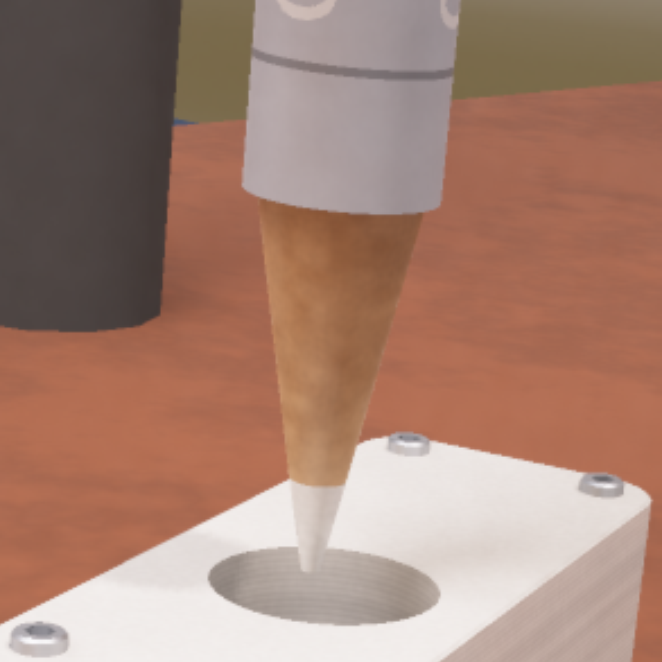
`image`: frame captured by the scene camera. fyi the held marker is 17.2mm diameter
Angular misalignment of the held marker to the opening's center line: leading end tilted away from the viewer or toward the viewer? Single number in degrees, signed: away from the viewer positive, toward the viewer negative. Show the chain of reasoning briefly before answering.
Leading end at [310, 569]
30 mm back along its center line: [337, 244]
If it were straight, that would be at [337, 244]
The difference has a component of 0.0 px away from the viewer
At about 2.28 px/mm, that's 0.0 / 2.28 = 0.0 mm
Its tail end leans asin(0.0 / 30) = 0° that way
Answer: 0

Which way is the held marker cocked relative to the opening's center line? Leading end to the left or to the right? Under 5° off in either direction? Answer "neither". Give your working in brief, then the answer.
Leading end at [310, 569]
30 mm back along its center line: [337, 244]
If it were straight, that would be at [337, 244]
The difference has a component of 0.2 px to the left
At about 11.55 px/mm, that's 0.2 / 11.55 = 0.0 mm
Its tail end leans asin(0.0 / 30) = 0° that way
Answer: neither

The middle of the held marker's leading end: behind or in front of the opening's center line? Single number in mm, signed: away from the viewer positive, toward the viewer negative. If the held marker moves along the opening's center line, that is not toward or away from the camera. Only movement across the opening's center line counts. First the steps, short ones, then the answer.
Leading end at [310, 569], opening at [324, 584]
Gap along the axis ≈ 1.3 mm
Pushed straight in, it lands at [309, 583]
Its miss has a component of 0.5 px toward the viewer
Scale that way ≈ 3.66 px/mm
Offset = 0.5 / 3.66 = 0.1 mm
Answer: -0.1
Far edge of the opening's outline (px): [327, 547]
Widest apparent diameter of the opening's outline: 233 px
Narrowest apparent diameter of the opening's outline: 77 px
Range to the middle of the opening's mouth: 22.4 cm
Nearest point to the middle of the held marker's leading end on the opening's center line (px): [326, 570]
